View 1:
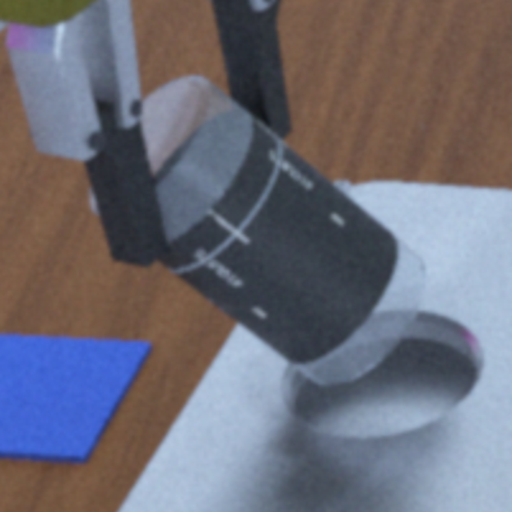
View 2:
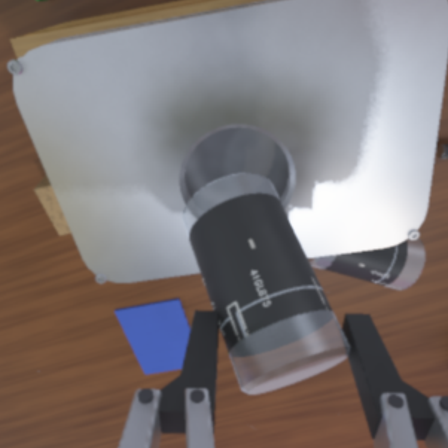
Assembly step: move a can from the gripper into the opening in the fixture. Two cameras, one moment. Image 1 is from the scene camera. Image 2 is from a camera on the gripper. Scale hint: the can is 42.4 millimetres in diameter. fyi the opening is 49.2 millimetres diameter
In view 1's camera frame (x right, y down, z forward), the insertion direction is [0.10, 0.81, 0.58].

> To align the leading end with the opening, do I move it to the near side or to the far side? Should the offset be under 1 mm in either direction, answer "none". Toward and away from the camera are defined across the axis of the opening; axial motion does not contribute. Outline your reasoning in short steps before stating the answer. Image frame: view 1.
View 1: leading end at (370, 320), opening at (382, 371)
View 2: leading end at (227, 202), opening at (237, 183)
Let g be the gap along the axis, d the offset away from view 1's camera, and s the offset to the right in view 1
s ≈ -0.3 mm
In view 1 it looks 13.5 mm out along the axis: 0.8 g + 0.6 d = 13.5
In view 2 it looks -5.4 mm across the axis (right is positive): -0.87 d - 0.49 s = -5.4
Solving: g = 12.1 mm, d = 6.4 mm
So: near side
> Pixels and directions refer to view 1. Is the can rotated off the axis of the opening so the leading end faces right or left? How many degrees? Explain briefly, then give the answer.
Leading end at (370, 320)
50 mm back along its center line: (230, 209)
If it were straight, that would be at (337, 160)
The difference has a component of 115.0 px left
At about 4.06 px/mm, that's 115.0 / 4.06 = 28.3 mm
Its back end leans asin(28.3 / 50) = 34° that way, so its leading end points right
So: right, 34°
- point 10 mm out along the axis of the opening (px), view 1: (376, 341)
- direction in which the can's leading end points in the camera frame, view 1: [0.64, 0.57, 0.52]
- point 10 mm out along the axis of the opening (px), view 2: (238, 192)
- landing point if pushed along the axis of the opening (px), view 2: (226, 191)
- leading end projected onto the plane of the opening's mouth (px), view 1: (378, 357)
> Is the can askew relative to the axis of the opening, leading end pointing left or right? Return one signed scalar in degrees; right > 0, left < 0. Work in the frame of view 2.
-16
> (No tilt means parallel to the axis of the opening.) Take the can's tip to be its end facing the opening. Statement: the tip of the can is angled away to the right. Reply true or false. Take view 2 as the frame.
false
